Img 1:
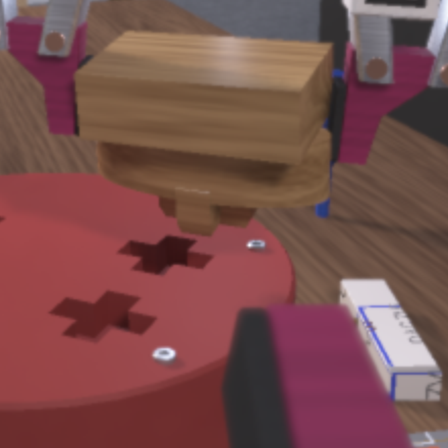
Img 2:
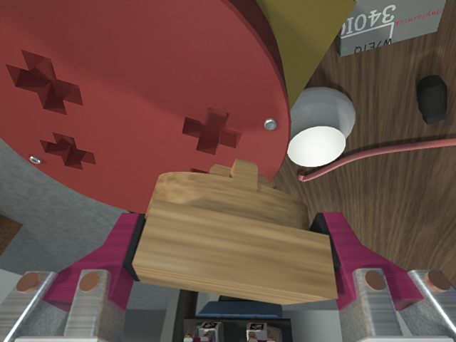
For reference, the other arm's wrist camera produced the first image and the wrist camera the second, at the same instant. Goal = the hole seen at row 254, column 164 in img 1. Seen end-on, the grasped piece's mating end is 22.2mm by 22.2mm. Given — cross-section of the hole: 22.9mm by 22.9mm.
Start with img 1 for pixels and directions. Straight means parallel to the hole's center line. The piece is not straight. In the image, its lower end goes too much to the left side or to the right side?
right
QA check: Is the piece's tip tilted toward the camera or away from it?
The tip is tilted 6° away from the camera.
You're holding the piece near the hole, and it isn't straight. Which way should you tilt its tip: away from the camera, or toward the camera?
toward
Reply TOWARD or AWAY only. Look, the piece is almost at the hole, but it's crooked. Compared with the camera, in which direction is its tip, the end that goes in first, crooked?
AWAY
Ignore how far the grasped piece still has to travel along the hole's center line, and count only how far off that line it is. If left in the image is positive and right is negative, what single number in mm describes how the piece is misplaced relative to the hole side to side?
-10.7 mm
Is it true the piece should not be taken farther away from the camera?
No
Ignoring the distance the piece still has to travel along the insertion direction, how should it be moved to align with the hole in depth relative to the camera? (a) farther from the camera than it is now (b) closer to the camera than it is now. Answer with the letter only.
a
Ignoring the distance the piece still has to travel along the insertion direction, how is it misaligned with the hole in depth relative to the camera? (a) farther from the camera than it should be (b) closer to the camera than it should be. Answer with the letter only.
b
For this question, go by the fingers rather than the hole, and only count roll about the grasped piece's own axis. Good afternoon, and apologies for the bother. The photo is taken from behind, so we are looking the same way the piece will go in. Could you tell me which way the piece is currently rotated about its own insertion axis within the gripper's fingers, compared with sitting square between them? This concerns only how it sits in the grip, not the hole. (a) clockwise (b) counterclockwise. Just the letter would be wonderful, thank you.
a
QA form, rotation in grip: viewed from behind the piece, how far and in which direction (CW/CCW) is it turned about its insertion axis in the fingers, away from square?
15° CW
